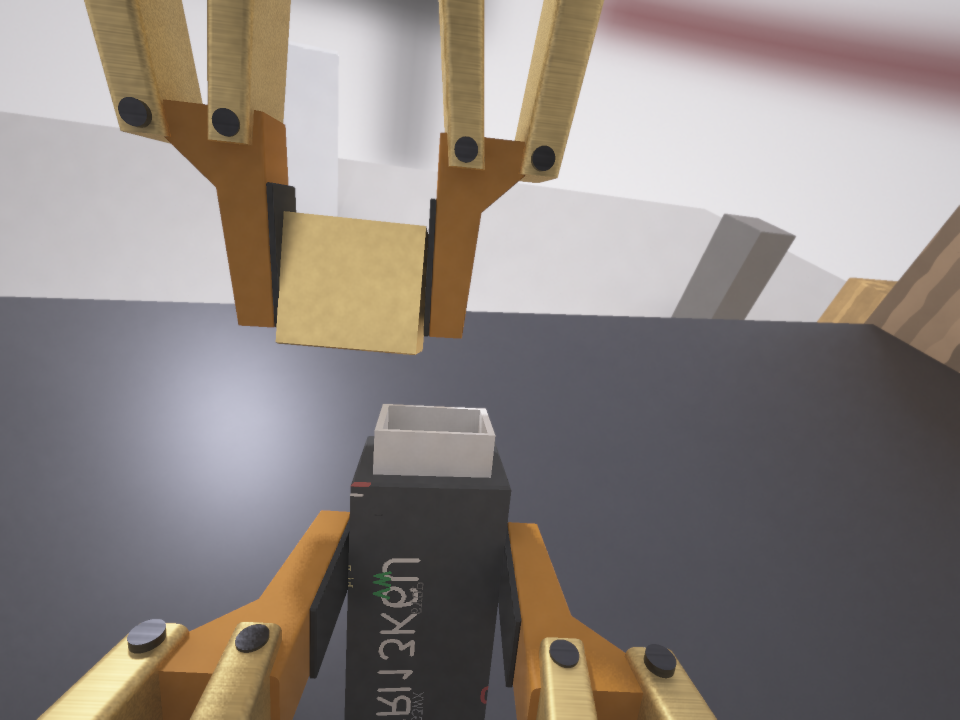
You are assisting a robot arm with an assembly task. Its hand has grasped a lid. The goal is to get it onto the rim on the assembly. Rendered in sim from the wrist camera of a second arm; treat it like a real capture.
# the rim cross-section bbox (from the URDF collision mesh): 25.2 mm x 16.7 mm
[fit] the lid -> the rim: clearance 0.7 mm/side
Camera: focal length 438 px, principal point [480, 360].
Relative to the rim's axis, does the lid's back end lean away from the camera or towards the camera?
Away
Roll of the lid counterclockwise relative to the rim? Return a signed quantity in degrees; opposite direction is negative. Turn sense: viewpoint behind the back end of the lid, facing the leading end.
-3.6
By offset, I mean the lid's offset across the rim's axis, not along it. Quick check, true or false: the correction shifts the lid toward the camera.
True
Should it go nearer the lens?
Yes
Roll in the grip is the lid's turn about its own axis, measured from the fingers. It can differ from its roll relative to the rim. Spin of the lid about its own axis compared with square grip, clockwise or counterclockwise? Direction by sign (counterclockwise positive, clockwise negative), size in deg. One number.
-3.4
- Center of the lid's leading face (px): [357, 347]
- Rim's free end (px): [435, 418]
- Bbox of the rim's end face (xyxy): [374, 403, 495, 435]
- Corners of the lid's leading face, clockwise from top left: [275, 343], [308, 341], [422, 351], [415, 355]
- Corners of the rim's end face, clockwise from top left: [383, 403], [485, 408], [495, 435], [374, 430]
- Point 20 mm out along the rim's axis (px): [441, 332]
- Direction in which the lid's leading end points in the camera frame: [-0.09, 0.99, 0.05]
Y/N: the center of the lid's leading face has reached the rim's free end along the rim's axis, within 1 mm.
No
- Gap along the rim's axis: 13.4 mm
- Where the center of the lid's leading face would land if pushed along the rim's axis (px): [355, 402]
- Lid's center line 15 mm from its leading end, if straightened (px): [358, 283]
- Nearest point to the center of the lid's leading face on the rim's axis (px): [439, 361]
